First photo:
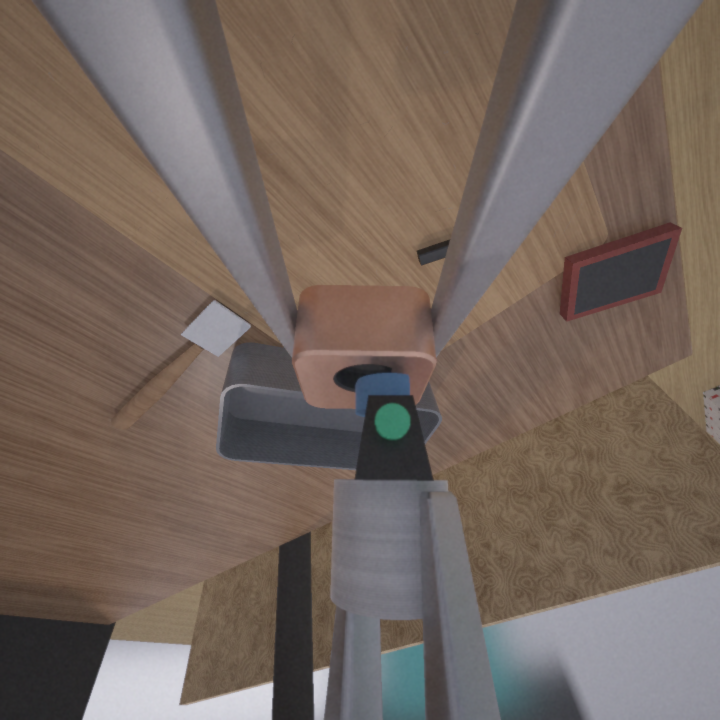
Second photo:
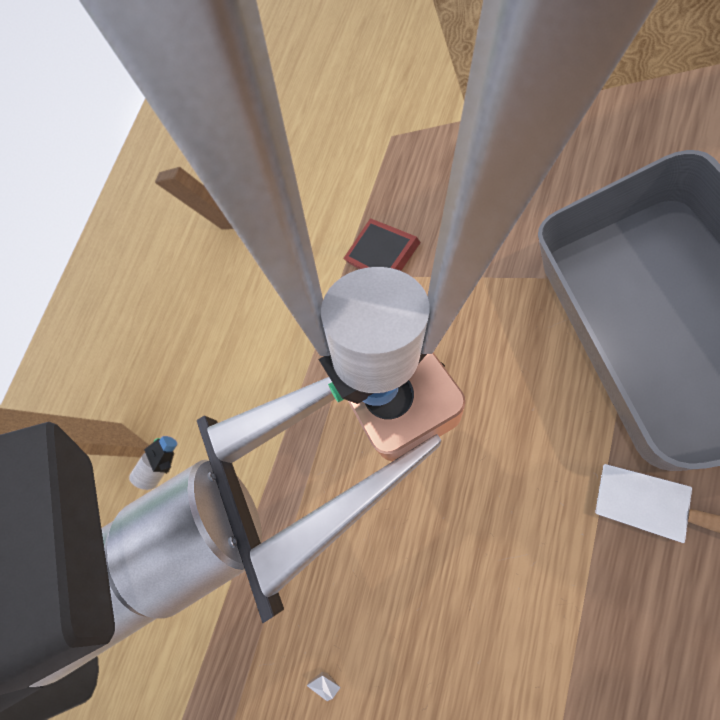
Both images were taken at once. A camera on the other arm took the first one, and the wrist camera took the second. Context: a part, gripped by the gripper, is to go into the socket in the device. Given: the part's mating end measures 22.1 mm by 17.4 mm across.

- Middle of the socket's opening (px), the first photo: (368, 380)
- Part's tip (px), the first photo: (388, 381)
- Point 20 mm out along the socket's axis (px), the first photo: (368, 436)
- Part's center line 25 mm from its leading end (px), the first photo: (389, 457)
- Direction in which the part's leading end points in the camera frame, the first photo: [0.01, -0.95, 0.32]
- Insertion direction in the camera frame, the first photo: [0.01, -0.88, 0.47]
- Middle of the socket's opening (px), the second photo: (388, 394)
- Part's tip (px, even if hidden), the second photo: (376, 385)
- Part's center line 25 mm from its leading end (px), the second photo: (375, 360)
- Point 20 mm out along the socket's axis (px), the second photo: (383, 380)
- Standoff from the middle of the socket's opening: 2 mm
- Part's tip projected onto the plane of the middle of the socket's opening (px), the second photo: (376, 386)
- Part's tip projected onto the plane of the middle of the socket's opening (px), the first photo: (387, 376)
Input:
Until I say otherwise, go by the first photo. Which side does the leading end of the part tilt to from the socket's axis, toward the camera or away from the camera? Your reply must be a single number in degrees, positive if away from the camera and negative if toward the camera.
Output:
-9
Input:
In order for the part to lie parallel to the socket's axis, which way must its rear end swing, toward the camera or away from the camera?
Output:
Toward
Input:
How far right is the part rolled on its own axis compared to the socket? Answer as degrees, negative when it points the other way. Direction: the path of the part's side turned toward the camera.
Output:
-3
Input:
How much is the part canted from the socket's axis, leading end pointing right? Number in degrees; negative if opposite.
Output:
0
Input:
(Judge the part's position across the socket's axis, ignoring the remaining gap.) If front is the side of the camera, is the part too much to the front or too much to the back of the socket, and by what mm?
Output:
Too much to the front, 2 mm.
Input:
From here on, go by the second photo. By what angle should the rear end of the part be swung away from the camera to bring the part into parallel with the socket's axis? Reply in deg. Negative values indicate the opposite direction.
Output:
-2
